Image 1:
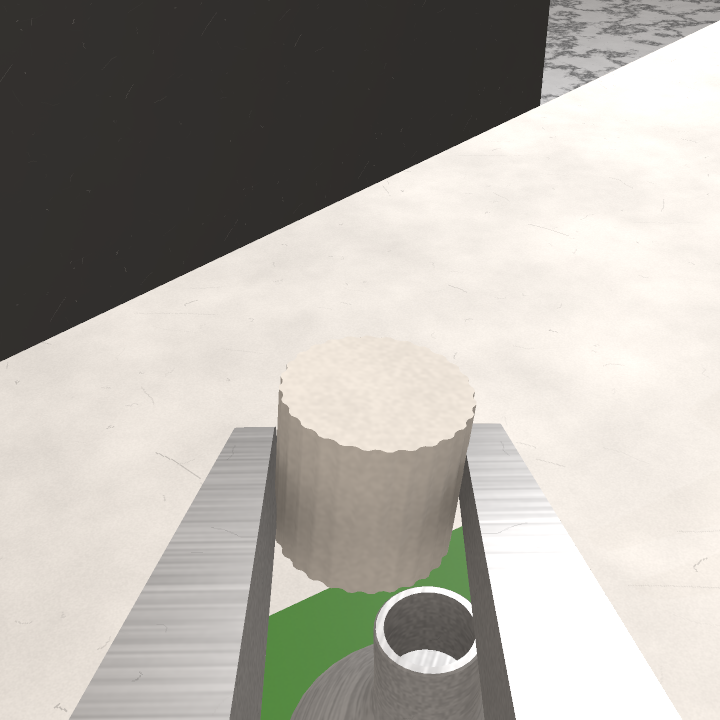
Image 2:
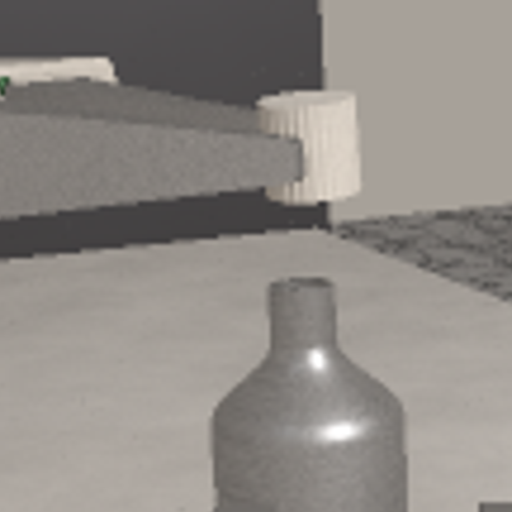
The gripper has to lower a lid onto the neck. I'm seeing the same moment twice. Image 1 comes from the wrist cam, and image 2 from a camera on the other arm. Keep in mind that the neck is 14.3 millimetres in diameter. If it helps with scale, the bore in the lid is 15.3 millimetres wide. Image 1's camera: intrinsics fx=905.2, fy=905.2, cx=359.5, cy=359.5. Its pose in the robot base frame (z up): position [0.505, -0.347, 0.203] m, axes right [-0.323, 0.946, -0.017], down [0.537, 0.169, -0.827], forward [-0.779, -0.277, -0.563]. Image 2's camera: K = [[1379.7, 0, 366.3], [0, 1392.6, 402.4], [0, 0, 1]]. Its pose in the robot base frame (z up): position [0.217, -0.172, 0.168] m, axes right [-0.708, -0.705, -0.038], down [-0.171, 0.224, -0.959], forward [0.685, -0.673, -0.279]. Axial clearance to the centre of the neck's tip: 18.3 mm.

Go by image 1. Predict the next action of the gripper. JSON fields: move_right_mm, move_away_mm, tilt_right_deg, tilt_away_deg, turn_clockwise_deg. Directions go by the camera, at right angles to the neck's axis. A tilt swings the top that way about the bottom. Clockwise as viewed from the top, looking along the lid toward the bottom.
{"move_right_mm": 8.2, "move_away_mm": 0.5, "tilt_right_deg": -6, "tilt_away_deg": -1, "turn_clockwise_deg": 0}
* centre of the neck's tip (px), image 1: (429, 628)
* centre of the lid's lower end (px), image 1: (362, 525)
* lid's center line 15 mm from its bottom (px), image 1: (374, 423)
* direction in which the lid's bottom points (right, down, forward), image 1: [-0.08, 0.83, 0.55]
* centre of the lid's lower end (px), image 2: (314, 191)
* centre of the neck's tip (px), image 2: (300, 284)
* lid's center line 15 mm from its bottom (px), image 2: (307, 120)
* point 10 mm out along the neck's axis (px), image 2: (298, 236)
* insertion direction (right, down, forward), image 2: [0.04, 0.96, 0.28]
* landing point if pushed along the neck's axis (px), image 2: (318, 276)
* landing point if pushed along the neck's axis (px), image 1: (364, 629)
